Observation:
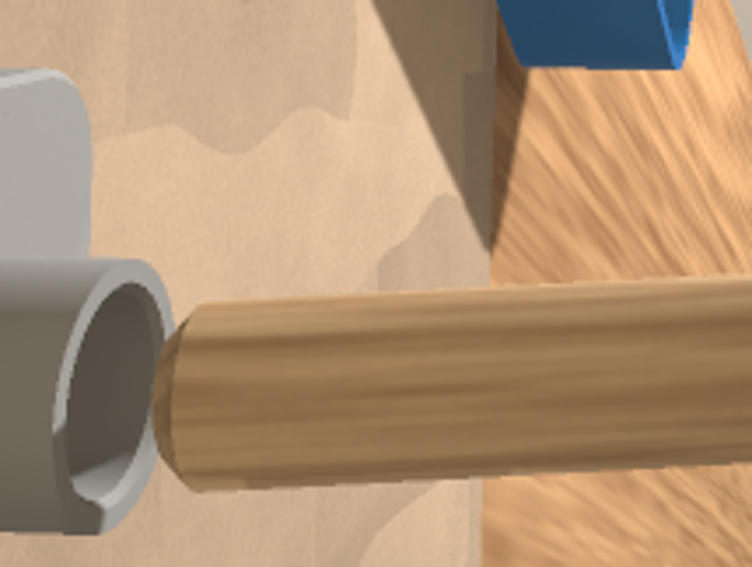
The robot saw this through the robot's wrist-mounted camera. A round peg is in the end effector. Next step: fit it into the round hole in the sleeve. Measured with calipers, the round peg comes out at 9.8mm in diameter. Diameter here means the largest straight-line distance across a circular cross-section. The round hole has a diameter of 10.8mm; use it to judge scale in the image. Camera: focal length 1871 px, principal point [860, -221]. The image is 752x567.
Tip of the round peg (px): [174, 397]
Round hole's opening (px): [118, 394]
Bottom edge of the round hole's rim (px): [102, 499]
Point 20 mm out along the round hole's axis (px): [480, 404]
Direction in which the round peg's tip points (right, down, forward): [-1.00, 0.04, -0.02]
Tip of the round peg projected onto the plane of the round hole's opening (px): [112, 395]
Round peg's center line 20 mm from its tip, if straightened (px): [540, 408]
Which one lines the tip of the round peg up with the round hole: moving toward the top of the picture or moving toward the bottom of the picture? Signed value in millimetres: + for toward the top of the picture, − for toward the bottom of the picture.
0.1
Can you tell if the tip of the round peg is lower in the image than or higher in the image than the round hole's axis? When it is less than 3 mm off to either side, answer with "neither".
neither
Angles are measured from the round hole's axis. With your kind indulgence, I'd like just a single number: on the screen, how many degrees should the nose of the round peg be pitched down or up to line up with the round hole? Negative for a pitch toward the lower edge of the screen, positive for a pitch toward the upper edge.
+4°
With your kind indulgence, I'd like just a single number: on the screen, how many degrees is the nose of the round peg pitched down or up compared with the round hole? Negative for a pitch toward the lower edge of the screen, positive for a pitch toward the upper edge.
-4°
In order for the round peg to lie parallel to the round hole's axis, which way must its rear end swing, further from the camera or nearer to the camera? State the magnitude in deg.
Nearer, 4°
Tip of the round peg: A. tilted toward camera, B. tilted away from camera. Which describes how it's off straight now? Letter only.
A
